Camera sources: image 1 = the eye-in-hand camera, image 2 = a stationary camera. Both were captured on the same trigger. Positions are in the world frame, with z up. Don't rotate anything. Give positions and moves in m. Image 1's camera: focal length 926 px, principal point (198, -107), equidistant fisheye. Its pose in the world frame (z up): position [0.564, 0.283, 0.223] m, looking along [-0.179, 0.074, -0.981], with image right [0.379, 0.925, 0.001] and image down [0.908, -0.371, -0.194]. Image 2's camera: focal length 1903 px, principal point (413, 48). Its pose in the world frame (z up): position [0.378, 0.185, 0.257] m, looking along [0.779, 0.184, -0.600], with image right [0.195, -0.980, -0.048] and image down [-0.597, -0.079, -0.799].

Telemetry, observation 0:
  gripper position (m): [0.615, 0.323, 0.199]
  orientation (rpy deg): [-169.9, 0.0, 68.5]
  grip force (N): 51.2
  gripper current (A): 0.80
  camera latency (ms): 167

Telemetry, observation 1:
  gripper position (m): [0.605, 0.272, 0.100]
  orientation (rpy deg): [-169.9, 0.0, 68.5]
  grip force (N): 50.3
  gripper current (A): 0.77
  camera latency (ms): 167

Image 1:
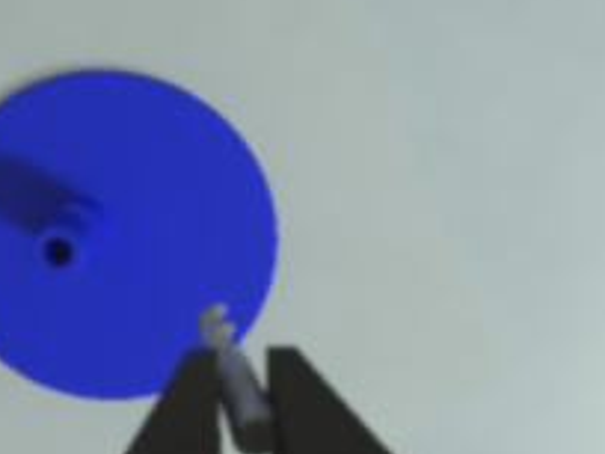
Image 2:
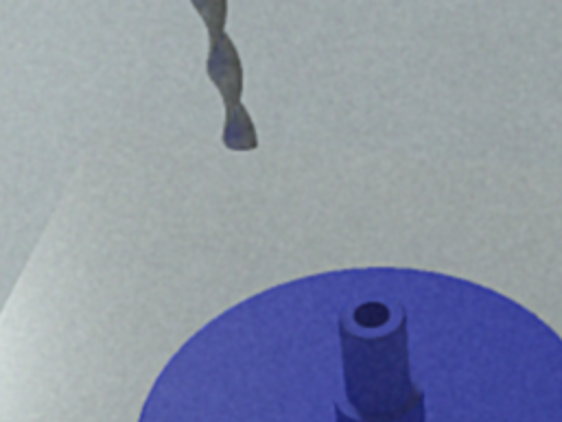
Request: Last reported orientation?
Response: [-169.9, 0.0, 68.5]
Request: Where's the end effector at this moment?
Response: [0.605, 0.272, 0.100]
